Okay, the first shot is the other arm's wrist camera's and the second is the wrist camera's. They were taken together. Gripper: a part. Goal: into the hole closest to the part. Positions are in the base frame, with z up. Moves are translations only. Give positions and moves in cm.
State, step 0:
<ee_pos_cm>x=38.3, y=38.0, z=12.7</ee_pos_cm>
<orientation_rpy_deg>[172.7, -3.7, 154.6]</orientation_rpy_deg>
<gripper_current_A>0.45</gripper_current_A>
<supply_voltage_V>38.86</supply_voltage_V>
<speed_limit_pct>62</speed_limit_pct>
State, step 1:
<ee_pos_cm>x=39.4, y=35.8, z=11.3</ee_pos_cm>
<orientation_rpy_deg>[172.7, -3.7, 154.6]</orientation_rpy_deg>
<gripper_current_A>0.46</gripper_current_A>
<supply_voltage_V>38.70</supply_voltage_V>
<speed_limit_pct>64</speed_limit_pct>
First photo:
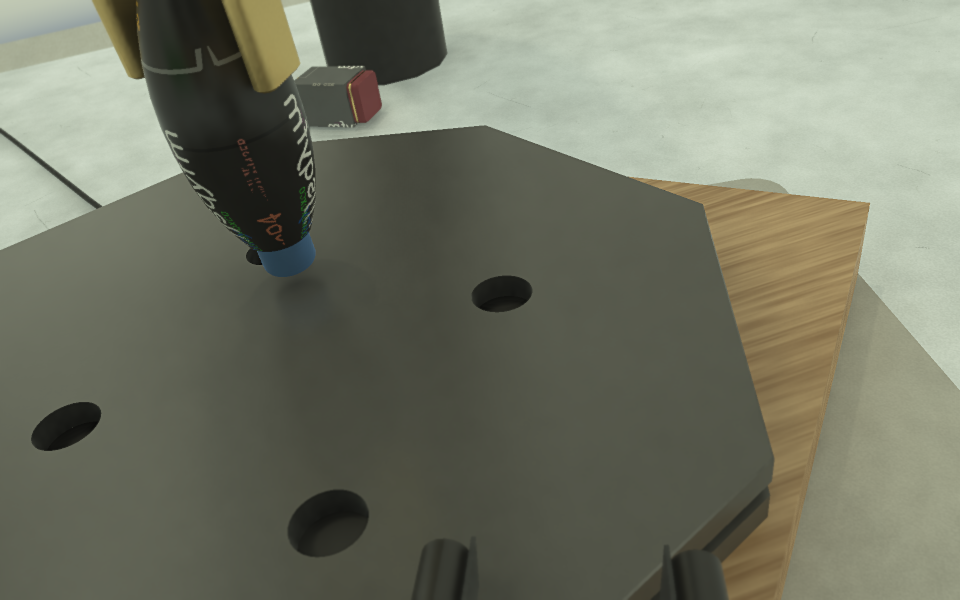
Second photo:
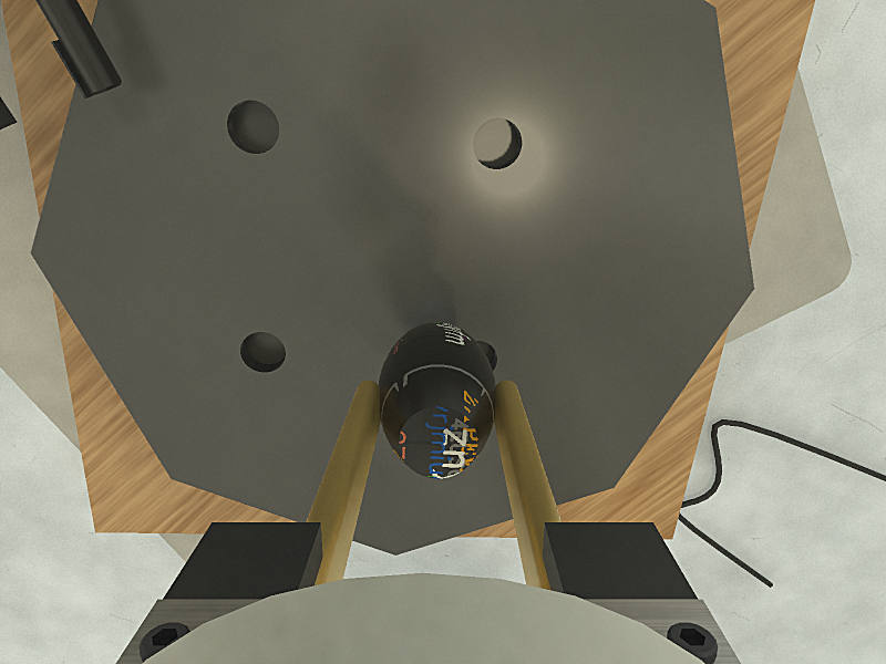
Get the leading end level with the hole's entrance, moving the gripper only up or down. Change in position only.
x=0.0, y=0.0, z=-0.5
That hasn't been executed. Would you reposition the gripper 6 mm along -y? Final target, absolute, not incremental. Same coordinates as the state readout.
x=39.4, y=35.2, z=11.3
